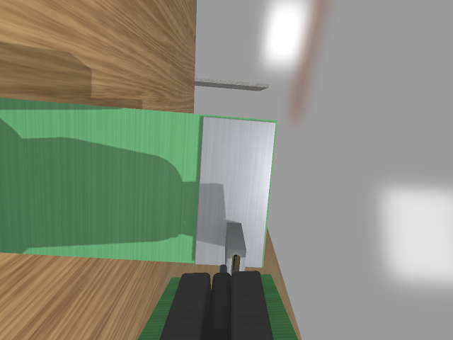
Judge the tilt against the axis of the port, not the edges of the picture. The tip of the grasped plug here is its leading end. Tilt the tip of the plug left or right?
Left

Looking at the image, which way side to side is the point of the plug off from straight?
Right

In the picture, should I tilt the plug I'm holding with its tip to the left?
Yes

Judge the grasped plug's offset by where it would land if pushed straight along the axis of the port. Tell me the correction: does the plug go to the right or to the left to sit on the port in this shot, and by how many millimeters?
To the right, 4.3 millimeters

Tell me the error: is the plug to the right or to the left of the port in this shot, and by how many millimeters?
To the left, 4.3 millimeters

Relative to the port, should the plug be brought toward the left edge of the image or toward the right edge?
It should be brought toward the right edge.

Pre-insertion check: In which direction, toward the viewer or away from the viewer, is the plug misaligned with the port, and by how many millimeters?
Toward the viewer, 1.2 mm

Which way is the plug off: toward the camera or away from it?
Toward the camera, 1.2 mm.

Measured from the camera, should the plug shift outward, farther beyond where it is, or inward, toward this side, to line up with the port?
Outward

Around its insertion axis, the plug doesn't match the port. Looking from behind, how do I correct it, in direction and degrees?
Clockwise by 6.4°

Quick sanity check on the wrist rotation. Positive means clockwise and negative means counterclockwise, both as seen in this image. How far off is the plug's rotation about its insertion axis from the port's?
-6.4°

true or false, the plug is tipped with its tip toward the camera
true
